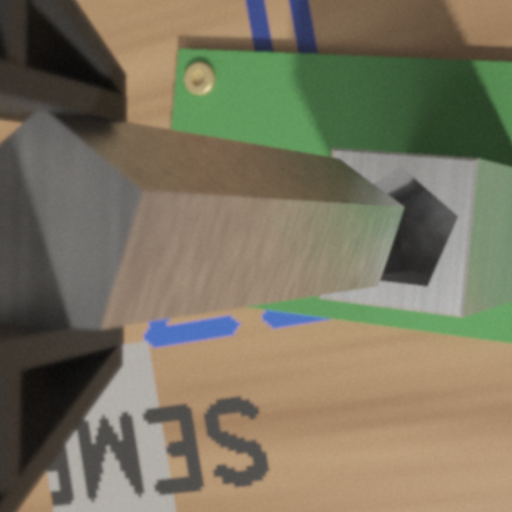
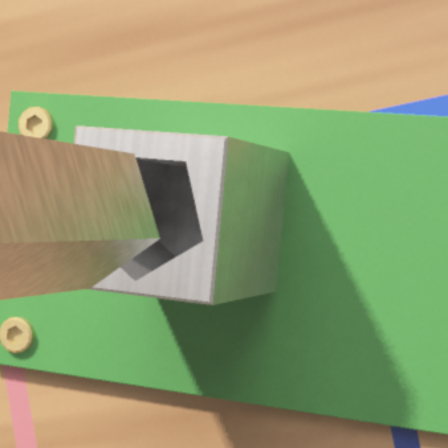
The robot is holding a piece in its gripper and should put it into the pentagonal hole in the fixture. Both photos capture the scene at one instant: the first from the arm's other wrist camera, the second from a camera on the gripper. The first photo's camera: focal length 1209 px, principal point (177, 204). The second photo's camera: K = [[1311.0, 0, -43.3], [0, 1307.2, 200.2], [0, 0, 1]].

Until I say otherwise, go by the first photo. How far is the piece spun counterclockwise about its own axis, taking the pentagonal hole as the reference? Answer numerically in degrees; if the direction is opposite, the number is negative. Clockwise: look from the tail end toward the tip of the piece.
4.8
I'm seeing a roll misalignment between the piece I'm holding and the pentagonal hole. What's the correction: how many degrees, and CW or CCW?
4.8° CW
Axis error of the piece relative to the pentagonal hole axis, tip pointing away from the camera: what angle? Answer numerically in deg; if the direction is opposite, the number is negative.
0.0
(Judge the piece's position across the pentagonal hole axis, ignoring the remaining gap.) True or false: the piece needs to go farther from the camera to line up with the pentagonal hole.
False
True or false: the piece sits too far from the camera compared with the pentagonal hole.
True
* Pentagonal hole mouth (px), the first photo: (395, 230)
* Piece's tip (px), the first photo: (338, 228)
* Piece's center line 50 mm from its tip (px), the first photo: (157, 228)
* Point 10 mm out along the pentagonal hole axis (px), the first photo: (375, 230)
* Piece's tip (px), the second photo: (91, 214)
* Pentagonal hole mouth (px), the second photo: (141, 213)
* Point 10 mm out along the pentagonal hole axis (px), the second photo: (117, 212)
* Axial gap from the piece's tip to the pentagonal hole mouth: 22.4 mm
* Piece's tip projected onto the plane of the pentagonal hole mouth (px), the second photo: (149, 215)
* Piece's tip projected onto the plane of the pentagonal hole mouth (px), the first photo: (388, 228)
